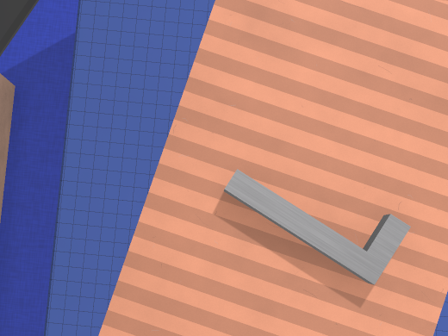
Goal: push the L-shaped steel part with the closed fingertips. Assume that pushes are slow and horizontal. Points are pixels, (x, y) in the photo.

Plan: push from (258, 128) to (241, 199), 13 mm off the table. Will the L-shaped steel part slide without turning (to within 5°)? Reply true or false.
false
